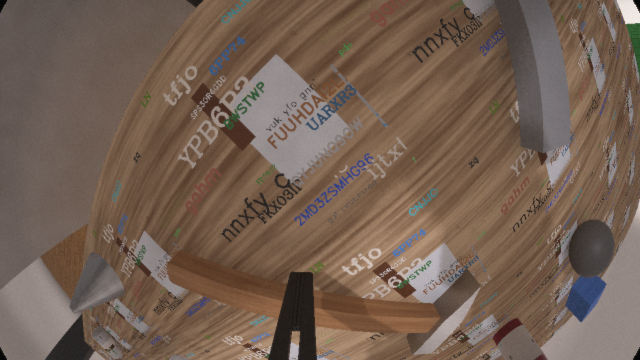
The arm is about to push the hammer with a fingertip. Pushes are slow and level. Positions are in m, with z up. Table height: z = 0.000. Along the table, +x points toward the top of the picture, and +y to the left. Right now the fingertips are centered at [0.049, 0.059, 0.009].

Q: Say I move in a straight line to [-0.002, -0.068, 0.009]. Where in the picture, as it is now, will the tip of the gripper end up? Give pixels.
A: [456, 305]

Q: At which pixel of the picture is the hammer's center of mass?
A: [426, 322]

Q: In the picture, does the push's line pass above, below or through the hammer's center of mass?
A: Above it

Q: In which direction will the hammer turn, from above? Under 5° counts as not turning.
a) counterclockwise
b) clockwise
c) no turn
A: b
